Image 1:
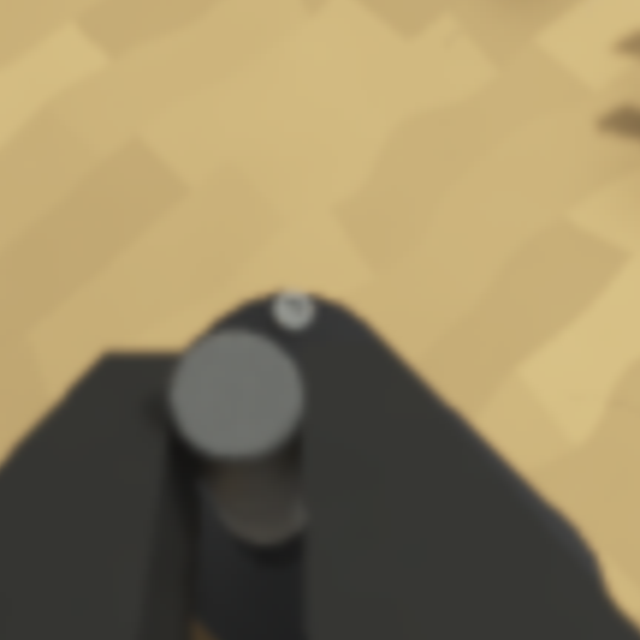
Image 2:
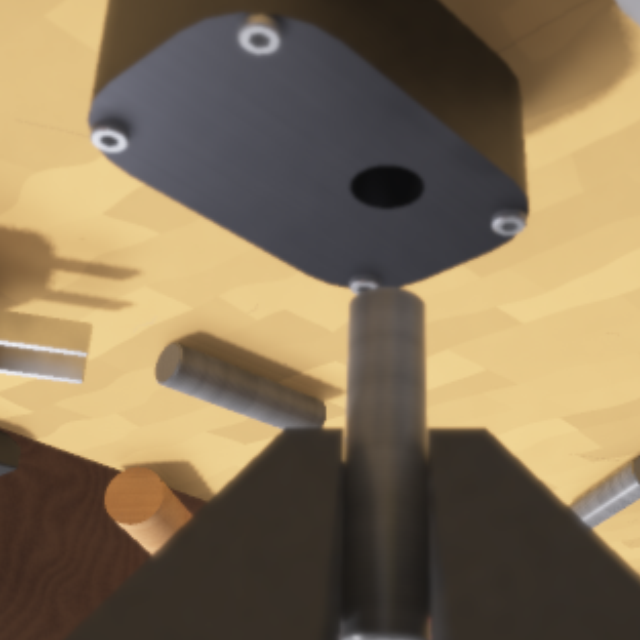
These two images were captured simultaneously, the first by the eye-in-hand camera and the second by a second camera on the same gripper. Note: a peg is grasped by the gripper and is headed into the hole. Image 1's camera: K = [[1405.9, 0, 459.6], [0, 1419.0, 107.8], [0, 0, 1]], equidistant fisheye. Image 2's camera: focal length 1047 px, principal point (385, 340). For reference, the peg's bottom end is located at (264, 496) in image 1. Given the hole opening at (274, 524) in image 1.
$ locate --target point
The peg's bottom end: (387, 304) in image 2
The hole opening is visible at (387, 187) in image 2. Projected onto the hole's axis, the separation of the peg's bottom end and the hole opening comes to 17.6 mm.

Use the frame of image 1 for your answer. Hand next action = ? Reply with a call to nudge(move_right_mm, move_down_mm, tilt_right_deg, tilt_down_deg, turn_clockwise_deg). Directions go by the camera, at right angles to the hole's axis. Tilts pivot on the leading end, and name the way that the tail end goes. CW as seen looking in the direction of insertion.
nudge(0.0, 0.1, 0, 0, 0)
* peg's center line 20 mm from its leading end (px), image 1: (252, 456)
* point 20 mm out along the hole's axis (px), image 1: (263, 493)
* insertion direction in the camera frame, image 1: [-0.08, 0.43, 0.90]
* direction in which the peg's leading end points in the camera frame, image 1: [-0.08, 0.43, 0.90]
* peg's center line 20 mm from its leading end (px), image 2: (386, 455)
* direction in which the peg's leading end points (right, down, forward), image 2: [0.01, -0.89, 0.46]
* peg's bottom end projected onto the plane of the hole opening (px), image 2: (387, 188)
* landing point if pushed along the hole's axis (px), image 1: (273, 523)
